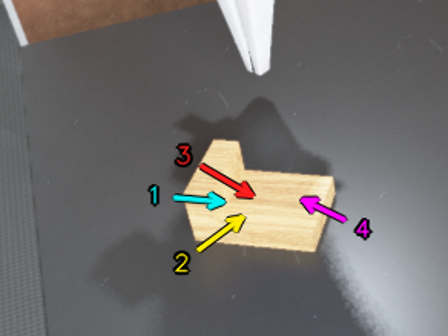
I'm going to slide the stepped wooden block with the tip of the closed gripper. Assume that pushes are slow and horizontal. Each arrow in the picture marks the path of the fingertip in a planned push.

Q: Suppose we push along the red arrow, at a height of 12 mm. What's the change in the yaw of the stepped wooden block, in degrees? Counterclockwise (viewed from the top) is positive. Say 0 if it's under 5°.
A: -19
